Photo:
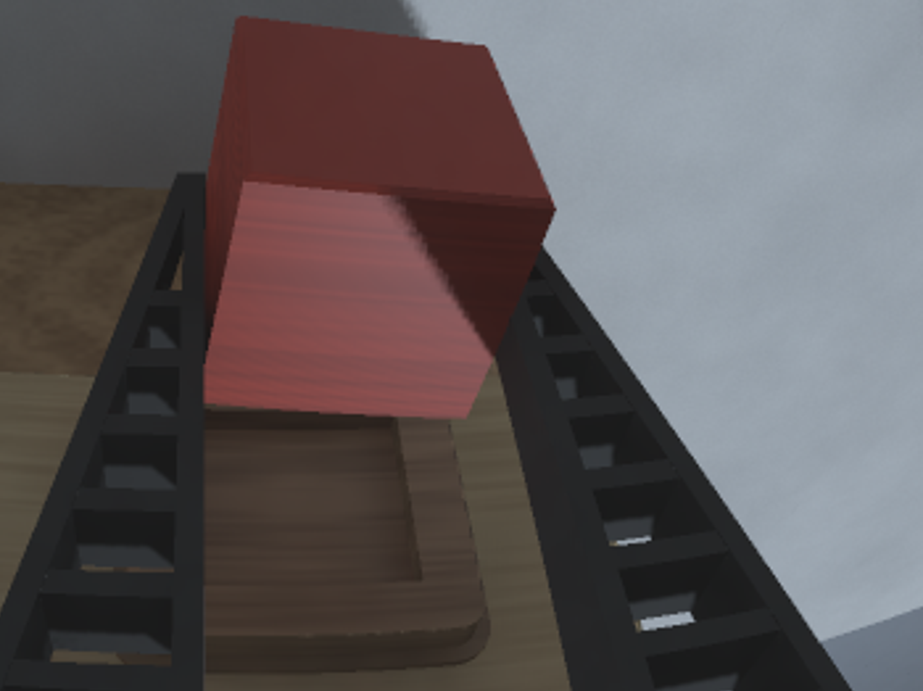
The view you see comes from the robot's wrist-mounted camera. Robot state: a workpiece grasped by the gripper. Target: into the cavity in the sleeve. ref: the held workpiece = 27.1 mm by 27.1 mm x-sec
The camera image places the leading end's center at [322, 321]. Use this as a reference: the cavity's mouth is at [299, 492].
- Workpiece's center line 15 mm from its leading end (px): [353, 215]
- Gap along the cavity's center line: 31.5 mm
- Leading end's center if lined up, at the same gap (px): [323, 323]

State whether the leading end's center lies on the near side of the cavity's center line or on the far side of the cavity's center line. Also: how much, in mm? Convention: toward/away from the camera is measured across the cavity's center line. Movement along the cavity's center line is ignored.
0.3 mm to the far side

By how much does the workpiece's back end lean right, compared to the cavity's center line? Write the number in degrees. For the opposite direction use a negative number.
6.5

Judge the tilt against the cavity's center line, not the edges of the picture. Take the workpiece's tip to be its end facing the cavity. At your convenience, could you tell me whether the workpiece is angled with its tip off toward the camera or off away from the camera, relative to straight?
Toward

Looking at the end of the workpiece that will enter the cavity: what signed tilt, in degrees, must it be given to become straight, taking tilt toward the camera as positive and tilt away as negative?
-1.6°
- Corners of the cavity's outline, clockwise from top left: [188, 409], [395, 408], [423, 580], [185, 585]

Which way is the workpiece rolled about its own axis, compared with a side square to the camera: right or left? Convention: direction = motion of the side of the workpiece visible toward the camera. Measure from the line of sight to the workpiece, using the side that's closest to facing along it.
Right
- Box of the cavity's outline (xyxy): [185, 408, 423, 585]
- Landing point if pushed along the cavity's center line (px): [297, 490]
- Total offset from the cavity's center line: 0.4 mm
